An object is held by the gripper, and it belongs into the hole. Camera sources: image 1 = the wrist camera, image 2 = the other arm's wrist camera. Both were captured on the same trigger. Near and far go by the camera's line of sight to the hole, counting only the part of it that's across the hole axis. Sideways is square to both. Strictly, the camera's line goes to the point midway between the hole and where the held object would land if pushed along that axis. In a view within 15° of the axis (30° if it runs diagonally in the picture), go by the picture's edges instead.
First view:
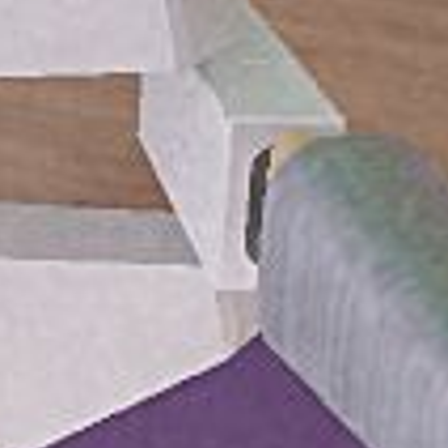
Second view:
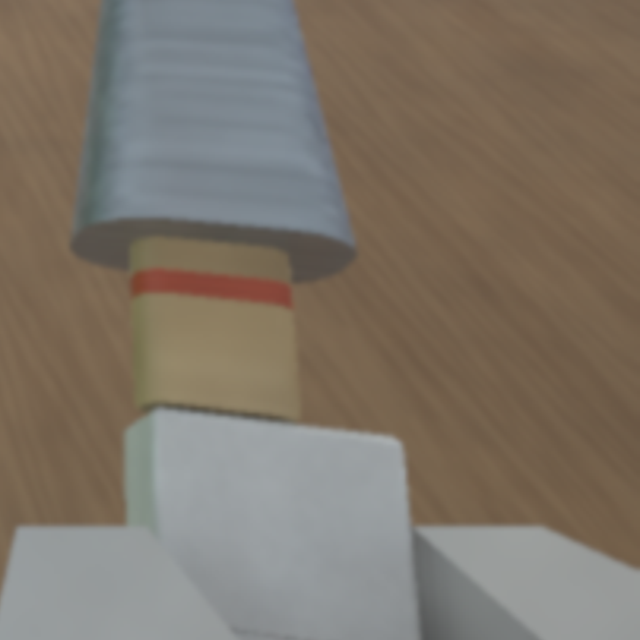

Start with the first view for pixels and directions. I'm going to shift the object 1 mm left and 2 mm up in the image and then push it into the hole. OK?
No. That move goes the wrong way. Swing the object's tail end 3° left, pivoting on its tip. Shift the object 1 mm left and 2 mm down in the image. Then push it straight in.
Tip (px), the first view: (297, 186)
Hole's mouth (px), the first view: (280, 207)
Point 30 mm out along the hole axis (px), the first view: (431, 442)
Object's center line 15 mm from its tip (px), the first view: (377, 288)
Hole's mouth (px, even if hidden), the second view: (254, 431)
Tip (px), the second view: (216, 416)
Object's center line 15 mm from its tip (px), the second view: (203, 178)
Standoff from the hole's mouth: 1 mm
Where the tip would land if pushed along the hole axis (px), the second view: (217, 428)
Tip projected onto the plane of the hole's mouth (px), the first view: (294, 182)

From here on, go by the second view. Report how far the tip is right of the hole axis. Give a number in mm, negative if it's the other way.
-2

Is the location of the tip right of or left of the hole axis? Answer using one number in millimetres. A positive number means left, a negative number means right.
2

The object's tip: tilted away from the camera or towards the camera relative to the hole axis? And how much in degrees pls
3° towards

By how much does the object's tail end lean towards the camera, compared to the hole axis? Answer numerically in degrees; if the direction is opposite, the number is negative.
-3
